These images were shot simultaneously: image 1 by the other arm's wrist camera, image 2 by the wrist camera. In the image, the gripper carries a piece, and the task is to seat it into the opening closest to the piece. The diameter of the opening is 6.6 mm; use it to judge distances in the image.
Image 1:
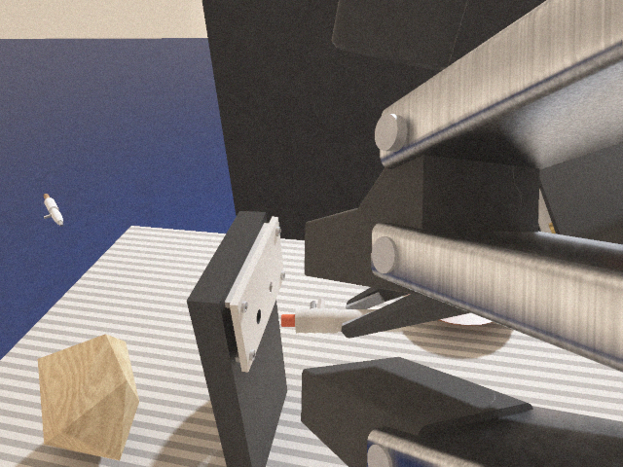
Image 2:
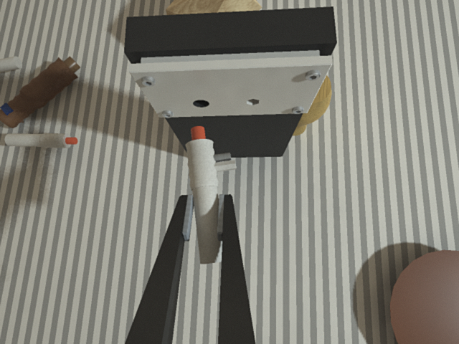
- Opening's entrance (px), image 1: (258, 316)
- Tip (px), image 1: (281, 320)
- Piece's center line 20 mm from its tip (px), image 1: (324, 320)
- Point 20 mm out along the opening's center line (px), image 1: (299, 320)
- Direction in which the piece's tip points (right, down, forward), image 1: [-1.00, 0.01, 0.08]
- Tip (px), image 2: (197, 128)
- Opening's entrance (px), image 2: (201, 103)
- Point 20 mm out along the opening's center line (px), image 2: (200, 147)
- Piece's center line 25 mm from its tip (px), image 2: (204, 185)
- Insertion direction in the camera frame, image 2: [0.00, -0.98, 0.22]
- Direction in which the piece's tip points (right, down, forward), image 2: [-0.13, -0.97, 0.22]
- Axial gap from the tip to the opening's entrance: 12 mm
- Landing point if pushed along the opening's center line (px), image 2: (197, 103)
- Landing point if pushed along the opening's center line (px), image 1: (258, 318)
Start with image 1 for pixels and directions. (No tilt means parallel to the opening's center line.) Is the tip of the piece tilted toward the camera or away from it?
toward
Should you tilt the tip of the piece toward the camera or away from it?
away
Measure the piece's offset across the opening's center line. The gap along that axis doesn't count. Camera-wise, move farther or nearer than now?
Farther
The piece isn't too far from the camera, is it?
No, it isn't.
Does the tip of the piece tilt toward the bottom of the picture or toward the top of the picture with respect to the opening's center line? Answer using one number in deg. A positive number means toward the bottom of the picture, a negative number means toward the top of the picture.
5
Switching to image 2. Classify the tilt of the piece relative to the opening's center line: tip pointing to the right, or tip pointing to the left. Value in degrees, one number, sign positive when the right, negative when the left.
-7
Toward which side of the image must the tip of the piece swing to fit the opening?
Right
